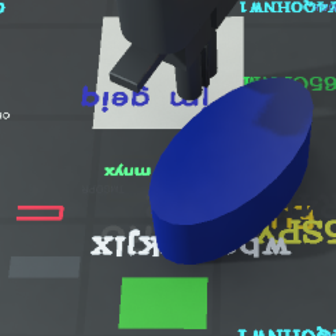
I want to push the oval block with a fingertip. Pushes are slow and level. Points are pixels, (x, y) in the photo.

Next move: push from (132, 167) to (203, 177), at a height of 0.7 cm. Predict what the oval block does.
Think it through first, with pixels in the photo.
In the photo, it goes mostly right.
The center of mass is at (233, 170). Projected to the push's height, it's at (233, 182).
The push's line passes through the center of mass.
Pushing right, through the center of mass, slides it with almost no turn.
Answer: It slides along with almost no turn.
